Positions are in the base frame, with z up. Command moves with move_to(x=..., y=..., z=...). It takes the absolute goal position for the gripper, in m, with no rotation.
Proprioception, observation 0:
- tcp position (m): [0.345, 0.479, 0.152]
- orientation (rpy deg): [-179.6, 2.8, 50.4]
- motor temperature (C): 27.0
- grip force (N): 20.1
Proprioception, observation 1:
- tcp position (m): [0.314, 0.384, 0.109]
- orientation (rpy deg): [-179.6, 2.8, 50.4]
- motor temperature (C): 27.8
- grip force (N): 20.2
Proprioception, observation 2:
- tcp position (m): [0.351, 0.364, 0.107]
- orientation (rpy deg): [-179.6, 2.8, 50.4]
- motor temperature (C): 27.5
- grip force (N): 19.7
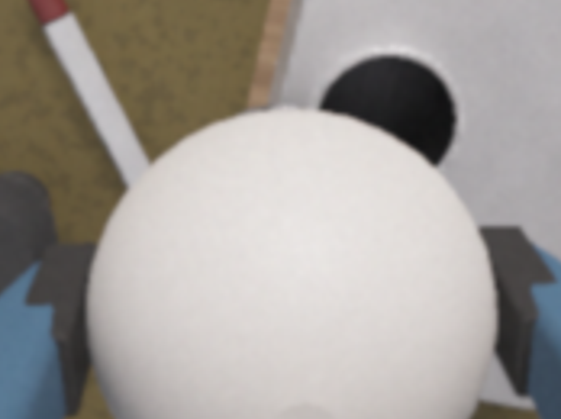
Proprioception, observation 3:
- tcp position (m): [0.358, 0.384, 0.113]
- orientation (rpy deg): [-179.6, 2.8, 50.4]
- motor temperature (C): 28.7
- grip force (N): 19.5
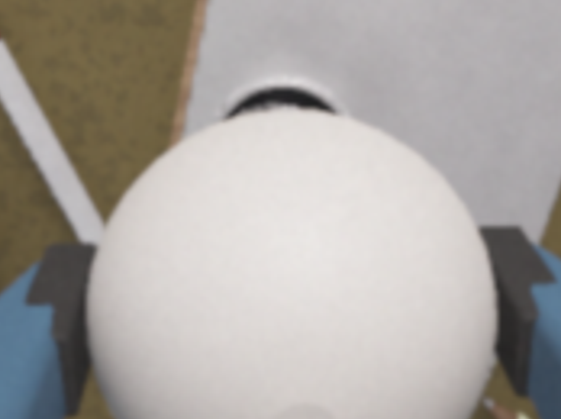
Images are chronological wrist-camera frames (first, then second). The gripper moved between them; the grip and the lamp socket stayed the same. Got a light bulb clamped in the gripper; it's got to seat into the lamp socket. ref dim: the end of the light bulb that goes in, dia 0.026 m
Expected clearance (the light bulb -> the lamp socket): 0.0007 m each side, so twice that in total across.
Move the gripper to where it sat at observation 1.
move_to(x=0.314, y=0.384, z=0.109)
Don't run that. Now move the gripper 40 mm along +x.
move_to(x=0.398, y=0.384, z=0.113)
